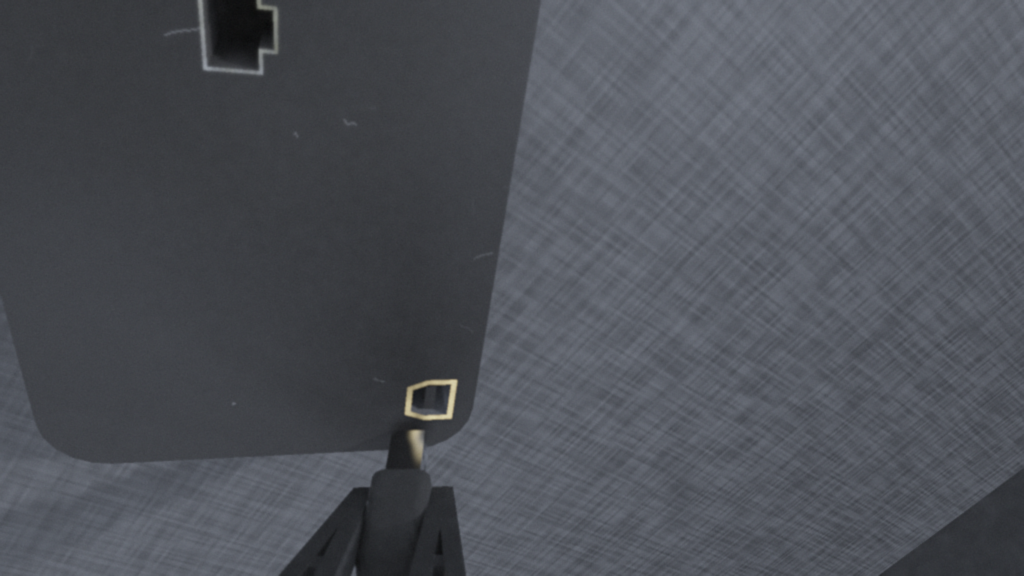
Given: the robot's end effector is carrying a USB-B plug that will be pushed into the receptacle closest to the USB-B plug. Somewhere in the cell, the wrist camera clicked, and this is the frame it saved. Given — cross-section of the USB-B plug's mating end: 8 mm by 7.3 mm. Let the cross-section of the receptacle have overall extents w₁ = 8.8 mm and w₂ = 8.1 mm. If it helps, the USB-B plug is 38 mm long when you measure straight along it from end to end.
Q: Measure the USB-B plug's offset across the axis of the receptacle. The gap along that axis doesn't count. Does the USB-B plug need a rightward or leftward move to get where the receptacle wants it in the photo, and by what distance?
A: Rightward, 5.7 mm
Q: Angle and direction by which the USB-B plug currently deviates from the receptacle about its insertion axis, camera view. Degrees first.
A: 9.5° counterclockwise
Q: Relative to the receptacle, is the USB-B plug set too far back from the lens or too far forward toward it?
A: Too far back from the lens, 9.5 mm.
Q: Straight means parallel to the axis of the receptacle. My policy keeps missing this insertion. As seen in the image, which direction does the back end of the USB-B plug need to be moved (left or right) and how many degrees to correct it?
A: Right, 12.1 degrees
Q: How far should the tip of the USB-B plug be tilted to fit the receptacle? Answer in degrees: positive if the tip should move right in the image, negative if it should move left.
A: -12.1°
